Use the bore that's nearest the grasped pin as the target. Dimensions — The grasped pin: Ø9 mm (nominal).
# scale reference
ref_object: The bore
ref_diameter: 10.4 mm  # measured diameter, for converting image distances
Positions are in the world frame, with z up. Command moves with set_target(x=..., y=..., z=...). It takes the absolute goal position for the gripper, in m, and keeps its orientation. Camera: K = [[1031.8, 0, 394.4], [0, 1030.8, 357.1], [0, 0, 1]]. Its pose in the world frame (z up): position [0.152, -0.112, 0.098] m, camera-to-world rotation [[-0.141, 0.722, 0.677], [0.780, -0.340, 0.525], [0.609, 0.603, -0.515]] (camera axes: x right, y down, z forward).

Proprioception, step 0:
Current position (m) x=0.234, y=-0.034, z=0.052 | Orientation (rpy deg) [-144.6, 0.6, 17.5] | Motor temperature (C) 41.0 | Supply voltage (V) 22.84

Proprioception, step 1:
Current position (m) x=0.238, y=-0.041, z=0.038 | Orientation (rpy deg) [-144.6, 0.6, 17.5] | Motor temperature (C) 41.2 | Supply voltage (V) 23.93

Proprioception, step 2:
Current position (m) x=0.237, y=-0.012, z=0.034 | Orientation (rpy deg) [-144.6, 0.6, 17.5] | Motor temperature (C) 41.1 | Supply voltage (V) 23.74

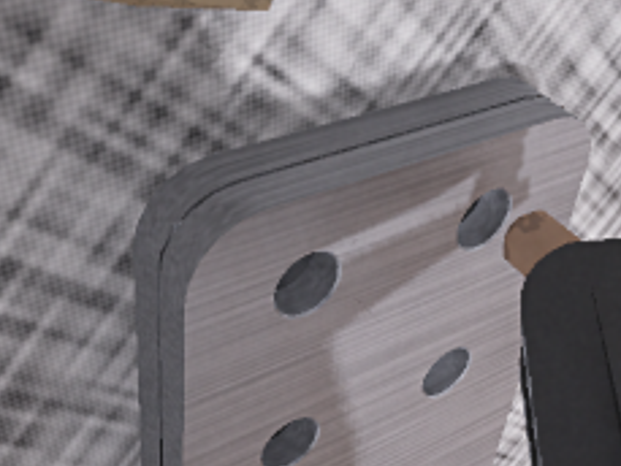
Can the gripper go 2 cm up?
set_target(x=0.237, y=-0.012, z=0.054)

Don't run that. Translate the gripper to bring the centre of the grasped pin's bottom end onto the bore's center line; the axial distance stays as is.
set_target(x=0.240, y=-0.012, z=0.034)

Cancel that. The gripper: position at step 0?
x=0.234, y=-0.034, z=0.052
